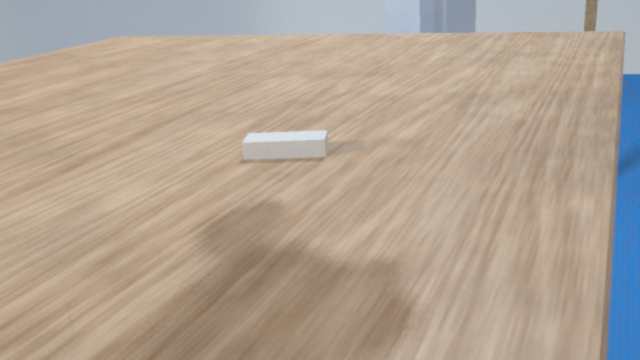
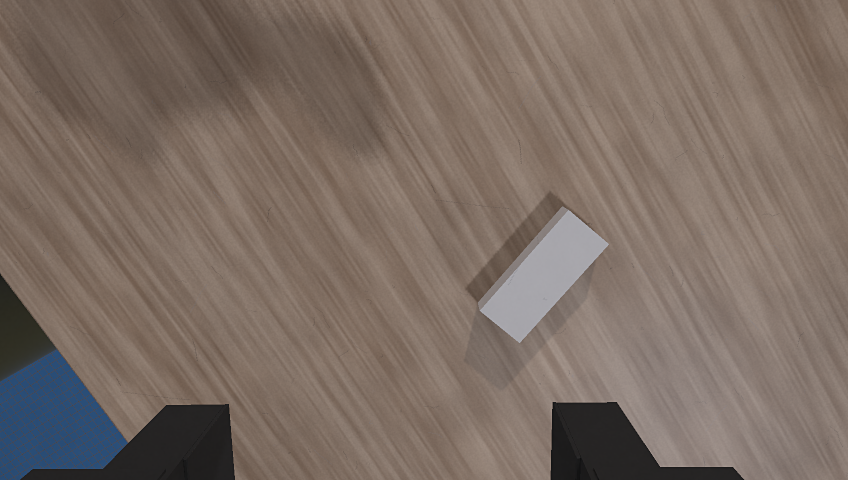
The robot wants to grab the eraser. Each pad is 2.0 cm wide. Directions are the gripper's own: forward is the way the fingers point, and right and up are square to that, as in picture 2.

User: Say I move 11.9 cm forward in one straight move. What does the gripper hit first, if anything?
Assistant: The eraser
